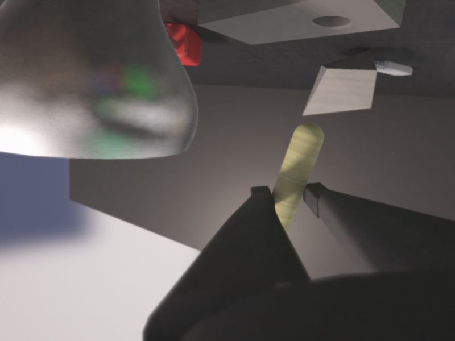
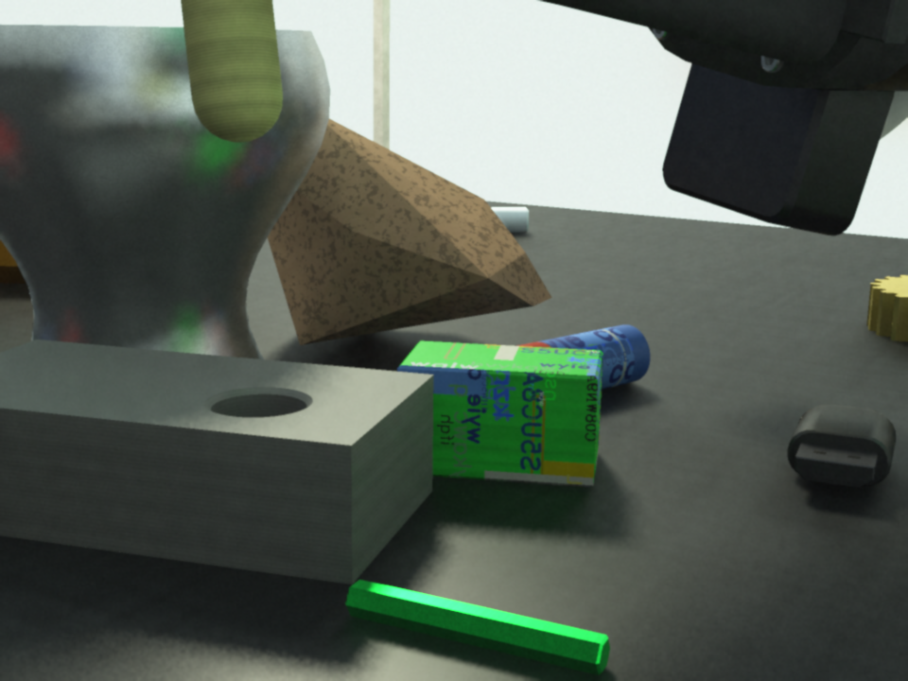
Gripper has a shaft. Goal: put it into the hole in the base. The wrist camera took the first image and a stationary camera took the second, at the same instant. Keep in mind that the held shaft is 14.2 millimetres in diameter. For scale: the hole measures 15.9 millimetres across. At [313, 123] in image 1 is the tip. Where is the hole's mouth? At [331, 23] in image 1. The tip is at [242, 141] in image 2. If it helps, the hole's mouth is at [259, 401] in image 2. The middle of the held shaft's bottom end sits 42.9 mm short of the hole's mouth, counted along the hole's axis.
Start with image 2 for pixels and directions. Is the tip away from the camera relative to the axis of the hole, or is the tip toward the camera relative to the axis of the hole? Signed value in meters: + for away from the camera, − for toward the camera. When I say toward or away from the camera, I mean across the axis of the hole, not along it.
-0.0005
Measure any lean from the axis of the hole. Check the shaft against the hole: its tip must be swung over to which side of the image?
Left
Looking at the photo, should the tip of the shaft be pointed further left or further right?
It should be pointed further left.
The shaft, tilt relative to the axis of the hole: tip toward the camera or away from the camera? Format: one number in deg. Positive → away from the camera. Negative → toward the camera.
-10.3
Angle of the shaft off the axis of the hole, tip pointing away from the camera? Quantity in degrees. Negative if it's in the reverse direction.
-10.3
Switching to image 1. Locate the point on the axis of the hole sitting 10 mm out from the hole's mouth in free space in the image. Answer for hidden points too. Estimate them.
[327, 47]
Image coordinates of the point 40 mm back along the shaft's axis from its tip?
[284, 200]
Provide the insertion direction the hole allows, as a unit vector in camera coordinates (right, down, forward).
[0.10, -0.97, -0.20]
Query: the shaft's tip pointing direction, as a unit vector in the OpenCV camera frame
[0.30, -0.93, -0.22]
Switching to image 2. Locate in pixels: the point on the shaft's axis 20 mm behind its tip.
[228, 12]
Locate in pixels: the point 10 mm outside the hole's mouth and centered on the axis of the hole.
[257, 343]
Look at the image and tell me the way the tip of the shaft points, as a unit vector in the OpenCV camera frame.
[0.10, 0.99, 0.07]
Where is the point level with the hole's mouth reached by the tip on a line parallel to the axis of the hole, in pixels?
[249, 402]
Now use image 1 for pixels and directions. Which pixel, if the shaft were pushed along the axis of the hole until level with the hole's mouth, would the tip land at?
[329, 24]
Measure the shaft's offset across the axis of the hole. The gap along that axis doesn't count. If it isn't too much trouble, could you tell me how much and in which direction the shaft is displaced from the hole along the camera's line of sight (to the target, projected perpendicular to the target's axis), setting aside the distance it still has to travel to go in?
1.6 mm away from the camera
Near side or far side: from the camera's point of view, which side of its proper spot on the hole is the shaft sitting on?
Far side
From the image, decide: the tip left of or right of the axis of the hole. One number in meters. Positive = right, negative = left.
-0.0005
